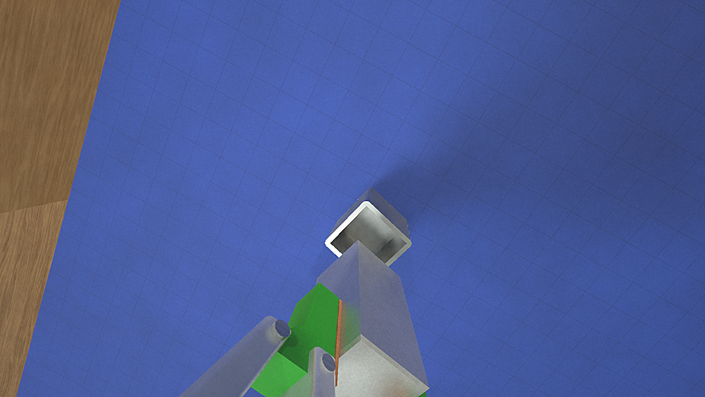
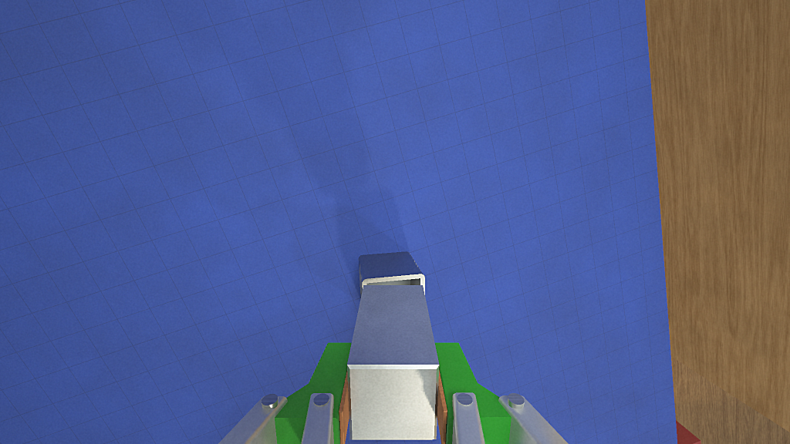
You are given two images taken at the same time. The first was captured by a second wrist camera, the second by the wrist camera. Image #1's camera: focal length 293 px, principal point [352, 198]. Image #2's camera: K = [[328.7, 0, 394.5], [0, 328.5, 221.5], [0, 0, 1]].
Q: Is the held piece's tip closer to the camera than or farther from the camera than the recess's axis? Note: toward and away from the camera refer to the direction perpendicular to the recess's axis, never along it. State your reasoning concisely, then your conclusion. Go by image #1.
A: Image #1: leading end at [358, 276], recess at [367, 243]
Image #2: leading end at [393, 310], recess at [394, 305]
Let g be the gap along the axis, d the offset away from image #1's camera, and s the offset to the right in image #1
s ≈ -1.2 mm
In image #1 it looks 17.0 mm out along the axis: 0.37 g + 0.93 d + 0.01 s = 17.0
In image #2 it looks 2.3 mm out along the axis: 0.48 g - 0.84 d + 0.26 s = 2.3
Solving: g = 22.1 mm, d = 9.5 mm
So: Farther
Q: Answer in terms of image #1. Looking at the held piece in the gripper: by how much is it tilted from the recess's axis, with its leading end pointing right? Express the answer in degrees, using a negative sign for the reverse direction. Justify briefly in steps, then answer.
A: Leading end at [358, 276]
50 mm back along its center line: [360, 359]
If it were straight, that would be at [343, 347]
The difference has a component of 19.7 px right
At about 2.99 px/mm, that's 19.7 / 2.99 = 6.6 mm
Its back end leans asin(6.6 / 50) = 8° that way, so its leading end points left
So: -8
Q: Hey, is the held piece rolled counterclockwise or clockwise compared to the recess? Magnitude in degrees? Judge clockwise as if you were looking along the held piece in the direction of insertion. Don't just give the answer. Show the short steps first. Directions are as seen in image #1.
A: Across its leading end, its midline runs from [339, 293] to [377, 259]
Matched to the recess, that would run from [340, 293] to [377, 258]
So it's rolled about 2° clockwise
So: 2° clockwise
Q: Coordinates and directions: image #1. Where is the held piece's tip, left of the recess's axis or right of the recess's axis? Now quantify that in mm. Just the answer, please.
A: 1.2 mm left
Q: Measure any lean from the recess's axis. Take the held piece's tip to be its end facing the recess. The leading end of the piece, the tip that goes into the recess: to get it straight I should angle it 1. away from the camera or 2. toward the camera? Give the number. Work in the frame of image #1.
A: 1
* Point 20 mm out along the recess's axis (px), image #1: [364, 257]
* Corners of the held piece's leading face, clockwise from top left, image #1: [319, 277], [357, 241], [397, 276], [358, 308]
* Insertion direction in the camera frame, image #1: [0.12, -0.21, 0.97]
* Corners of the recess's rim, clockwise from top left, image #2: [366, 283], [420, 278], [421, 326], [369, 332]
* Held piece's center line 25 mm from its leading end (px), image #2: [393, 339]
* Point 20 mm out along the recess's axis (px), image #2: [400, 323]
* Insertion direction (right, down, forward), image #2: [-0.16, -0.22, 0.96]
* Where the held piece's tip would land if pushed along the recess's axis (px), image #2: [387, 292]
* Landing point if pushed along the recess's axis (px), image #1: [362, 258]
